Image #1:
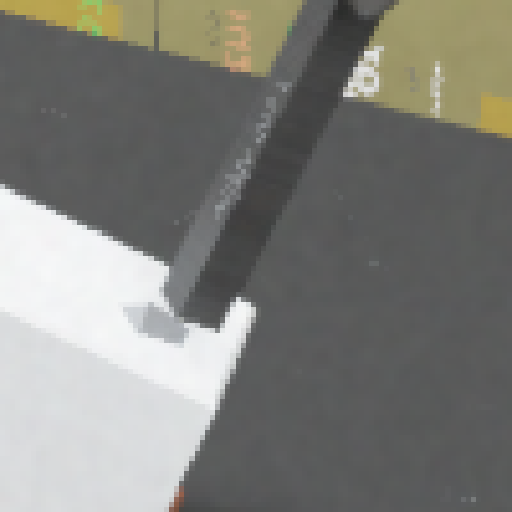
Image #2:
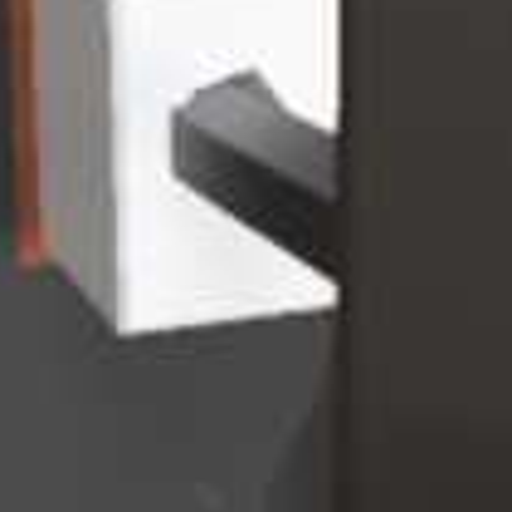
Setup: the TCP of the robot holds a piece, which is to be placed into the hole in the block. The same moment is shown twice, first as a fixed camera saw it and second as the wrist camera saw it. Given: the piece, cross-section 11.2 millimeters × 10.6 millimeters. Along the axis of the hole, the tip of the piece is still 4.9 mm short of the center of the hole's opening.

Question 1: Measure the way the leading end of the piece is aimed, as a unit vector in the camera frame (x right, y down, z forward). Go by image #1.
[-0.44, 0.78, 0.44]

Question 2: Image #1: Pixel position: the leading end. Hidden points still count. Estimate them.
(195, 308)

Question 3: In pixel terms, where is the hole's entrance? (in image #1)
(156, 323)

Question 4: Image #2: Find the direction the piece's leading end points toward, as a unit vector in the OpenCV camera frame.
[-0.37, -0.12, 0.92]

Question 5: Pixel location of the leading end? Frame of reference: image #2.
(214, 138)

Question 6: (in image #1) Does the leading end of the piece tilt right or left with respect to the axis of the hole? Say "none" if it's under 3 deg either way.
none

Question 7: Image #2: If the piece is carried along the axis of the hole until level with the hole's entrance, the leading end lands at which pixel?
(199, 127)

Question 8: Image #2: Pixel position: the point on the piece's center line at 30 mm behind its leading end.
(312, 194)

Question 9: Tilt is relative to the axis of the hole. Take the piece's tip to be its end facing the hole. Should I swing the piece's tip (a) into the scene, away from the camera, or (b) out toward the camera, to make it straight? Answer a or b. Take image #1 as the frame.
b

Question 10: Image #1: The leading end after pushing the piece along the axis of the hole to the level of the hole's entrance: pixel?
(182, 335)

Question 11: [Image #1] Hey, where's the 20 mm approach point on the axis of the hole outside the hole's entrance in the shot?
(210, 210)

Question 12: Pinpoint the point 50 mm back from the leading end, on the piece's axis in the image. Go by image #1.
(337, 27)

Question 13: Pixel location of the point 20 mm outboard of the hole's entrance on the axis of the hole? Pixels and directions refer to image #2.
(305, 168)

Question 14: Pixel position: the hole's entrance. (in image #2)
(238, 121)
